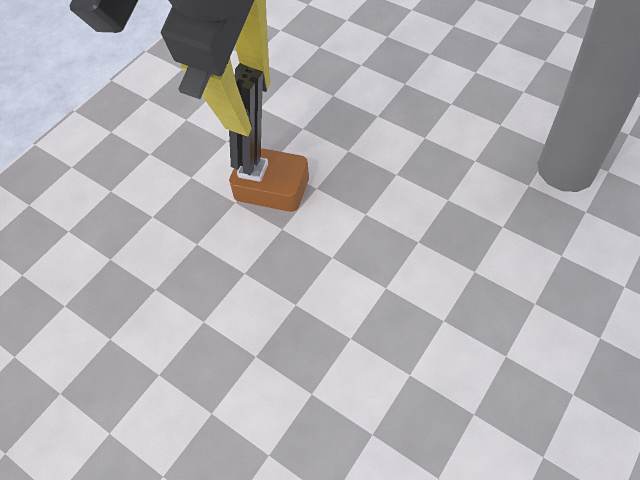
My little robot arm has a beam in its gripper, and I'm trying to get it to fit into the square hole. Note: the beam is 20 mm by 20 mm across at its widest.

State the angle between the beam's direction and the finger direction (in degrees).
19.1°
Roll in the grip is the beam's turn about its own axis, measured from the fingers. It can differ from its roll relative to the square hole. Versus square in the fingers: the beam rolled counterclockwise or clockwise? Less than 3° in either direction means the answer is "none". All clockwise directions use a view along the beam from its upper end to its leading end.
Clockwise
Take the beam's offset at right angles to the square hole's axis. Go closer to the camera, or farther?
Farther.
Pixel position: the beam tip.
[245, 163]
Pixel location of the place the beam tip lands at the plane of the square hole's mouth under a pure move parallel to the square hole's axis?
[247, 169]
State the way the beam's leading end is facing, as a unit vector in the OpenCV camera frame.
[-0.10, 0.49, 0.87]
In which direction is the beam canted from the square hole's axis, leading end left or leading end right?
Left
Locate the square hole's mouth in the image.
[252, 166]
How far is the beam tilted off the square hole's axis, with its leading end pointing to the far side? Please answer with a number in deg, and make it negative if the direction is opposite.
4.7
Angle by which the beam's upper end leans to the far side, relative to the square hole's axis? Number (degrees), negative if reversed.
-4.7
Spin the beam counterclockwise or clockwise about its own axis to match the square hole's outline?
Counterclockwise
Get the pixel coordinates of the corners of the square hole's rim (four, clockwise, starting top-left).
[245, 155], [266, 159], [259, 176], [238, 172]
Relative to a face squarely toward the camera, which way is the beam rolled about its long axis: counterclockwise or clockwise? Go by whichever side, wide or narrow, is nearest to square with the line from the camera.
Clockwise
